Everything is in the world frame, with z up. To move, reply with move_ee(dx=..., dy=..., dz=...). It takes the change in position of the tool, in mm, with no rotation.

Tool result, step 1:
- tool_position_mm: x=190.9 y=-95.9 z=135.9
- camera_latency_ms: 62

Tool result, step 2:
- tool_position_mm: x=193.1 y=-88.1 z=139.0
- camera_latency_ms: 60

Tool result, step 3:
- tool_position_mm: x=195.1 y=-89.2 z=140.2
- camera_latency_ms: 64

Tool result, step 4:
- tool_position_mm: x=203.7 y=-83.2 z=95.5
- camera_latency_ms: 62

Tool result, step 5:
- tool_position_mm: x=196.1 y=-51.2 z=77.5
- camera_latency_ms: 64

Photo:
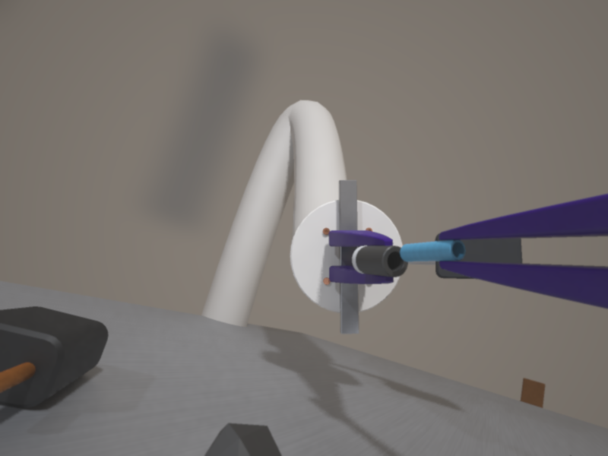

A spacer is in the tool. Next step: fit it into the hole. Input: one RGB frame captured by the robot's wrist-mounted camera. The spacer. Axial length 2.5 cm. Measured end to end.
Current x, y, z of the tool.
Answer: x=196.1 y=-51.2 z=77.5

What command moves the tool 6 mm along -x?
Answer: move_ee(dx=-6.0, dy=0.0, dz=0.0)

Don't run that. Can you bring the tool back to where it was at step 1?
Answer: move_ee(dx=-5.2, dy=-44.7, dz=58.4)
